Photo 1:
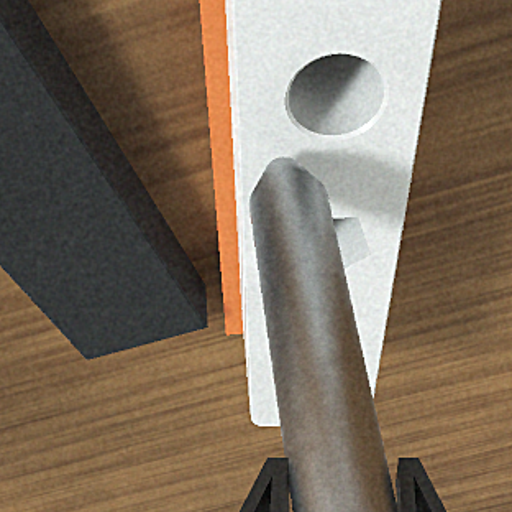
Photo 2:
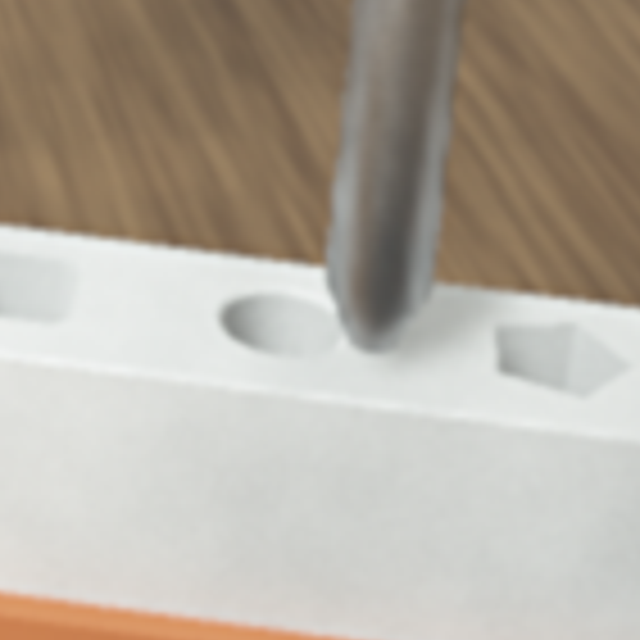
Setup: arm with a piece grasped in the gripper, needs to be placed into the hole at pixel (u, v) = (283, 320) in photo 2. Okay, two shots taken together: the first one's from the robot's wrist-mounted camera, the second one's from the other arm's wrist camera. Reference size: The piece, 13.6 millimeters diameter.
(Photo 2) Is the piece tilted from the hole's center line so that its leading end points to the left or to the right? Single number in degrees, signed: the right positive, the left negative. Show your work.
Leading end at (372, 341)
30 mm back along its center line: (395, 128)
If it were straight, that would be at (402, 132)
The difference has a component of 7.1 px to the left
At about 8.13 px/mm, that's 7.1 / 8.13 = 0.9 mm
Its back end leans asin(0.9 / 30) = 2° that way, so its leading end points to the right
Answer: 2

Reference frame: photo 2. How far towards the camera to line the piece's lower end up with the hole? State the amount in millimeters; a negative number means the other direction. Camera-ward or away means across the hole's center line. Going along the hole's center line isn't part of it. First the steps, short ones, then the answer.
Photo 2: leading end at (372, 341), hole at (283, 320)
Photo 1: leading end at (282, 170), hole at (337, 99)
Let g be the gap along the axis, d the offset away from photo 2's camera, and s the offset to the right in photo 2
s ≈ 11.7 mm
In photo 2 it looks -1.0 mm out along the axis: 0.86 g + 0.51 d - 0.01 s = -1.0
In photo 1 it looks -11.9 mm across the axis (right is positive): 0.97 d - 0.26 s = -11.9
Solving: g = 4.4 mm, d = -9.1 mm
Answer: -9.1

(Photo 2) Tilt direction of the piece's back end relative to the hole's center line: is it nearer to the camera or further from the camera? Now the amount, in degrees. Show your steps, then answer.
If it were straight, the piece would be seen about 59° from end-on
It's seen about 61° from end-on
Its back end leans 61 - 59 = 2° further from the camera, so its leading end points nearer to the camera
Answer: further, 2°
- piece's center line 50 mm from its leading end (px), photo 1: (325, 404)
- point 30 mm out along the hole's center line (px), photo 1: (363, 227)
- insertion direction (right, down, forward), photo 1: [-0.13, -0.82, 0.55]
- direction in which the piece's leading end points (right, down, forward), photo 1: [-0.16, -0.80, 0.57]
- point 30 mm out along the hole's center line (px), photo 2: (309, 118)
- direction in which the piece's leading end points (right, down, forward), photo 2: [-0.07, 0.94, 0.34]
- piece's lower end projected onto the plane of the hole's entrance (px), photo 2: (367, 370)
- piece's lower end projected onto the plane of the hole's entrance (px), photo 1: (280, 154)
